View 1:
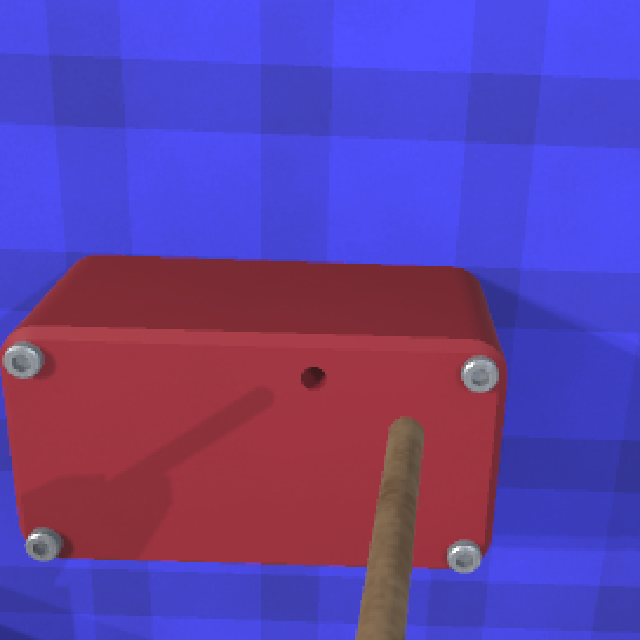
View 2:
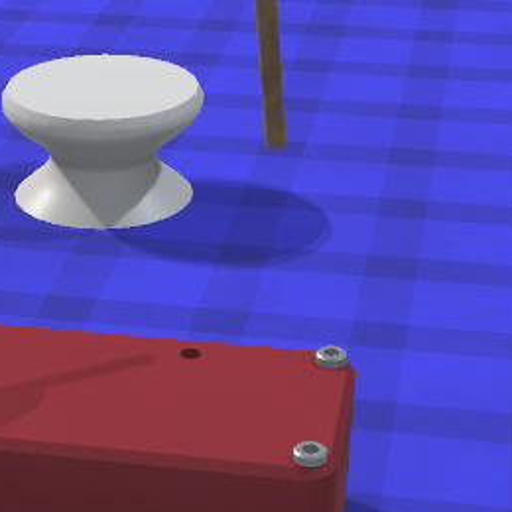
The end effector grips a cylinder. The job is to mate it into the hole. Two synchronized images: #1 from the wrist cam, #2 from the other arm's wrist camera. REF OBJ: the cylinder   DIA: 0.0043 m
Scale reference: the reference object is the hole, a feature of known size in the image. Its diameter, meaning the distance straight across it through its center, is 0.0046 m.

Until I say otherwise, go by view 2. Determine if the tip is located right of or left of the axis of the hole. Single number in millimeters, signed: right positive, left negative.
16.2

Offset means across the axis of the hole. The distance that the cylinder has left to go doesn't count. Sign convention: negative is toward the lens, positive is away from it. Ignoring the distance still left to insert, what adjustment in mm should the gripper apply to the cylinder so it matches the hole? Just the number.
-14.6

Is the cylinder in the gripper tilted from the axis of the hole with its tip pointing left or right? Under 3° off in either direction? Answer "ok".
right
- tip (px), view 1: (406, 432)
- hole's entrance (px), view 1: (313, 378)
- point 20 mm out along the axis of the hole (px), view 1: (304, 445)
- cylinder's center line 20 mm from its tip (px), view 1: (392, 546)
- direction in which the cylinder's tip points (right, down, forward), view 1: [0.11, -0.31, 0.95]
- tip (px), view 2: (275, 144)
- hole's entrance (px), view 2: (190, 353)
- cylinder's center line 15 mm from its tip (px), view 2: (270, 71)
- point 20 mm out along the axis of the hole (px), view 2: (192, 266)
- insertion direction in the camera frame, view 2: [0.02, 0.81, 0.58]
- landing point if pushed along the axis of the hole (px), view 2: (267, 323)
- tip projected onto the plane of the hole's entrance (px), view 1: (396, 295)
